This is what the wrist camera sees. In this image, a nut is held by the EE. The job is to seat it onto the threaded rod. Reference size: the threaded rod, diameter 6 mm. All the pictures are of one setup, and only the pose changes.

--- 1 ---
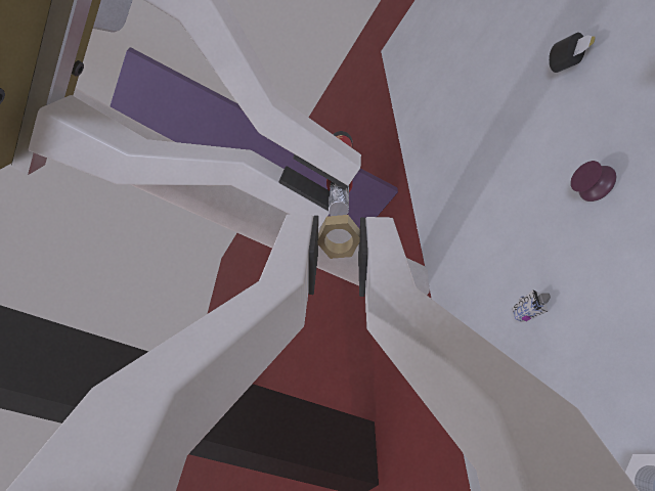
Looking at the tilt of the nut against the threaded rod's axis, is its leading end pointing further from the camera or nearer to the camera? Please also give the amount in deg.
Further, 2°
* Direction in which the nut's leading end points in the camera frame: [0.04, -0.49, 0.87]
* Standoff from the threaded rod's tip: 14.4 mm

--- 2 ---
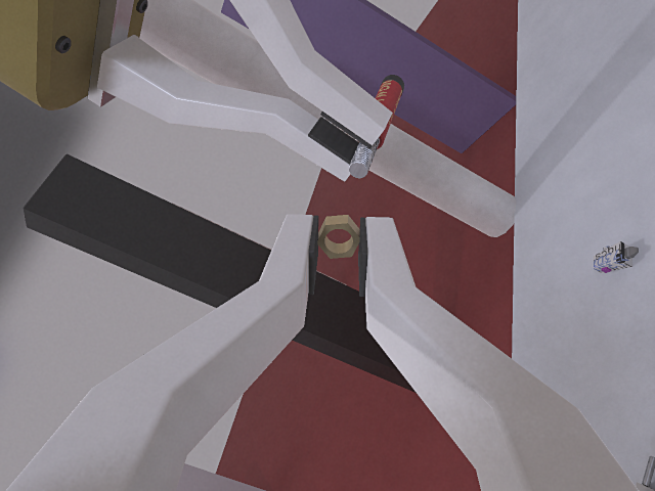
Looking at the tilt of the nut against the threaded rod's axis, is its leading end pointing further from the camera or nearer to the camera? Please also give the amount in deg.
Further, 18°
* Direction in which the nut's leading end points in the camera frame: [0.04, -0.49, 0.87]
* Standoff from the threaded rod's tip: 26.6 mm
